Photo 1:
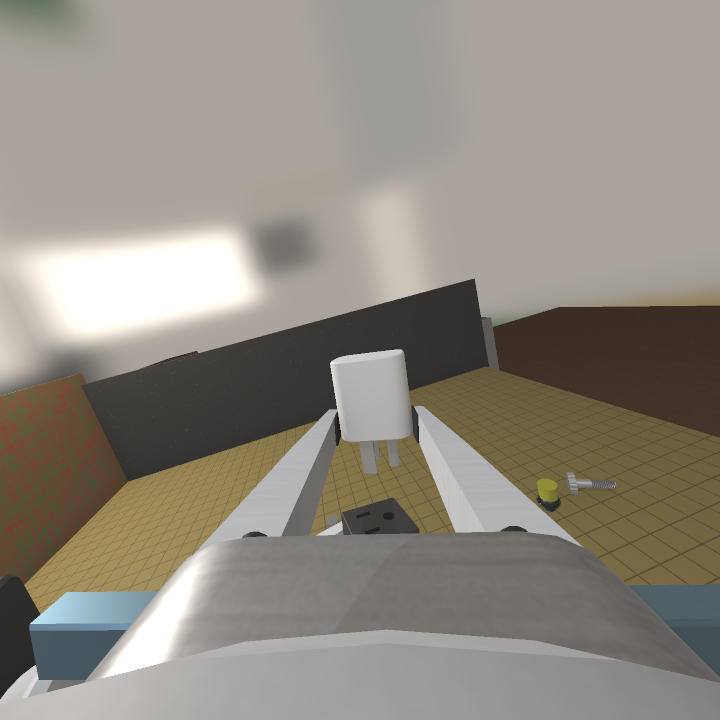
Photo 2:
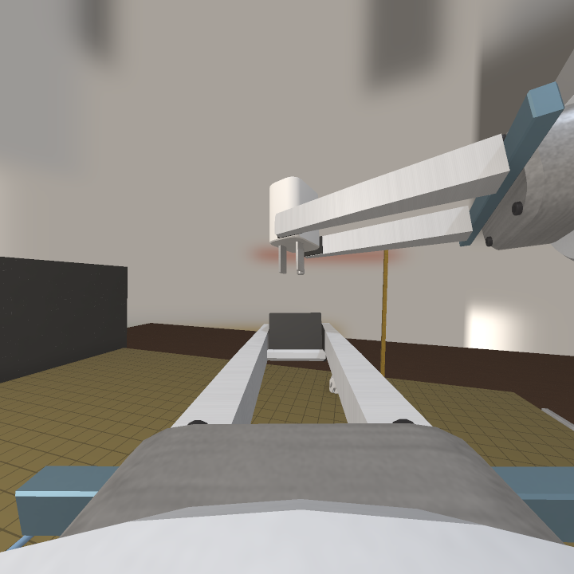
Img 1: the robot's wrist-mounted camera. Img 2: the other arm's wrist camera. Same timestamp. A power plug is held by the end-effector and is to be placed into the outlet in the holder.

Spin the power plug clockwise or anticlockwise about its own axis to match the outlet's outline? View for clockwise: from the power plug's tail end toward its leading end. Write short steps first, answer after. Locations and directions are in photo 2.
Across its leading end, its midline runs from (286, 274) to (305, 272)
Matched to the outlet, that would run from (284, 273) to (307, 273)
So it's rolled about 30° clockwise
So: anticlockwise
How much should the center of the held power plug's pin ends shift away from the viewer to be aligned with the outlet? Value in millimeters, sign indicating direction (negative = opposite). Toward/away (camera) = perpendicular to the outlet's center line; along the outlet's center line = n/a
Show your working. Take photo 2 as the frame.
Photo 2: leading end at (295, 273), outlet at (296, 314)
Photo 1: leading end at (383, 465), outlet at (377, 519)
Let g be the gap along the axis, d the offset away from photo 2's camera, and s the offset to the right in photo 2
s ≈ -0.2 mm
In photo 2 it looks 25.5 mm out along the axis: 1.0 g - 0.06 d = 25.5
In photo 1 it looks 4.6 mm across the axis (right is positive): 0.92 d + 0.38 s = 4.6
Solving: g = 25.8 mm, d = 5.1 mm
So: -5.1
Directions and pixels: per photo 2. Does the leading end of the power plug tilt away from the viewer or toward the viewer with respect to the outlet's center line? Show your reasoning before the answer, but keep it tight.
Leading end at (295, 273)
50 mm back along its center line: (294, 197)
If it were straight, that would be at (295, 199)
The difference has a component of 2.6 px toward the viewer
At about 0.84 px/mm, that's 2.6 / 0.84 = 3.1 mm
Its tail end leans asin(3.1 / 50) = 4° that way, so its leading end points away from the viewer
So: away
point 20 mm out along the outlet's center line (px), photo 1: (374, 480)
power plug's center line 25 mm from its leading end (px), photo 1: (375, 416)
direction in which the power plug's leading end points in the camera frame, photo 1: [0.14, 0.98, 0.13]
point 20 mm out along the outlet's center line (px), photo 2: (296, 280)
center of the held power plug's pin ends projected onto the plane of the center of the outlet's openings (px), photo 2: (296, 315)
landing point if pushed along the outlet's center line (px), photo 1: (387, 515)
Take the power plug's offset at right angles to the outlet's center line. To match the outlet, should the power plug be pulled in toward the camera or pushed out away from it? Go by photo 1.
Pulled in
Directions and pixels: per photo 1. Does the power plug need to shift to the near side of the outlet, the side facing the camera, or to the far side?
near
